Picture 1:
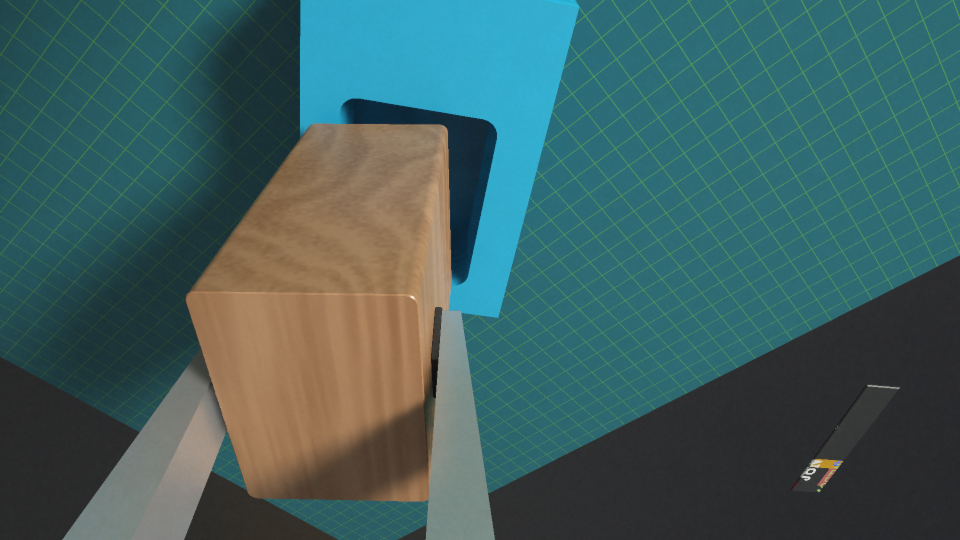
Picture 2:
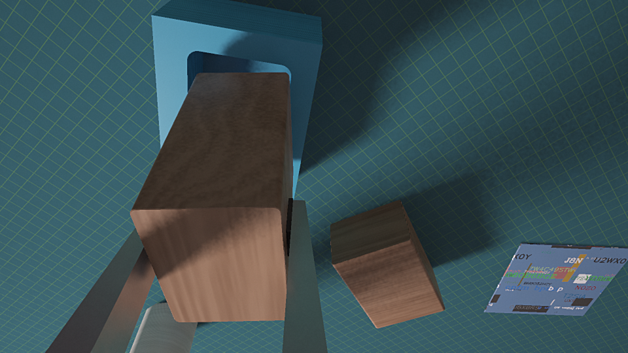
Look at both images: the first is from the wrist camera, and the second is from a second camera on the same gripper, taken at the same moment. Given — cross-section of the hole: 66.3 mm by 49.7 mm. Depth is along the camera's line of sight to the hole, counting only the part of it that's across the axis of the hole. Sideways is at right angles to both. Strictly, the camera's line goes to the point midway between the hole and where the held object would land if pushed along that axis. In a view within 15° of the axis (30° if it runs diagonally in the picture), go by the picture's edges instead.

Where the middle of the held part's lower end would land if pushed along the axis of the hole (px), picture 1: (387, 200)
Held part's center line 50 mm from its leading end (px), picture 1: (356, 300)
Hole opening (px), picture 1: (409, 201)
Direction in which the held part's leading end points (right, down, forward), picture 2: [-0.02, -0.64, 0.77]
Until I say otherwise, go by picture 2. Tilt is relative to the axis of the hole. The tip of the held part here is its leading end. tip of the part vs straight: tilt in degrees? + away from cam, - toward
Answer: -2°
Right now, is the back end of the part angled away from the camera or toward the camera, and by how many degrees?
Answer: Away from the camera, 2 degrees
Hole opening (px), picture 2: (236, 120)
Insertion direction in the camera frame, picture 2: [0.00, -0.59, 0.80]
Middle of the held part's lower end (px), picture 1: (385, 211)
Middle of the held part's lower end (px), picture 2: (249, 127)
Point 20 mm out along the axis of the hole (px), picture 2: (229, 140)
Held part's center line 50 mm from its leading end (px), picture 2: (236, 194)
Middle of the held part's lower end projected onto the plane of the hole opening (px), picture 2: (251, 120)
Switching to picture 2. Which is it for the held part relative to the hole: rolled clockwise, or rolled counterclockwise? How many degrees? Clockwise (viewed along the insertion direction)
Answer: Counterclockwise, 10°
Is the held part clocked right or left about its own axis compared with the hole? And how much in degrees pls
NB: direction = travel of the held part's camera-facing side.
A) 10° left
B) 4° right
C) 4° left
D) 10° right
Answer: A
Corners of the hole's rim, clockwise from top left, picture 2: (186, 49), (293, 67), (276, 177), (188, 164)
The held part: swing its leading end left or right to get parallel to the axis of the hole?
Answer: Right
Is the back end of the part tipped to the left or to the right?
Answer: right
